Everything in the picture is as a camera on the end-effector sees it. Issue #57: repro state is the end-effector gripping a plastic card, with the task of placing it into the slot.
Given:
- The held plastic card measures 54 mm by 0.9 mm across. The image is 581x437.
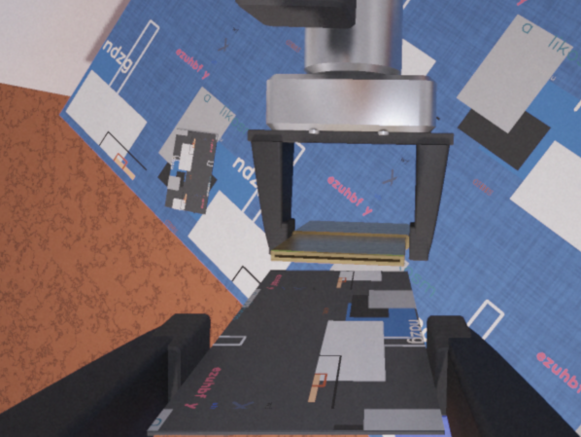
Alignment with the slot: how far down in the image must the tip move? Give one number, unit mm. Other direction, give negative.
-2
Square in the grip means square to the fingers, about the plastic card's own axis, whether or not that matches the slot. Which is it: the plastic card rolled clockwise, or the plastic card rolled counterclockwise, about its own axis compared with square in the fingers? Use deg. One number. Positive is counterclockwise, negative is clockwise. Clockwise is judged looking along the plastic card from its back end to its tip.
0
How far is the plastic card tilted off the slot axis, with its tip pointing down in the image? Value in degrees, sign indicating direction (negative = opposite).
-3
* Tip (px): [339, 271]
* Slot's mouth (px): [336, 258]
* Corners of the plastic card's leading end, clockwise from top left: [274, 269], [404, 270], [404, 273], [274, 271]
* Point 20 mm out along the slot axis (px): [326, 272]
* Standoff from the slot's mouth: 13 mm
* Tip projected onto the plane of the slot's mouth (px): [345, 262]
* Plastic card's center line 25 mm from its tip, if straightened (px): [325, 293]
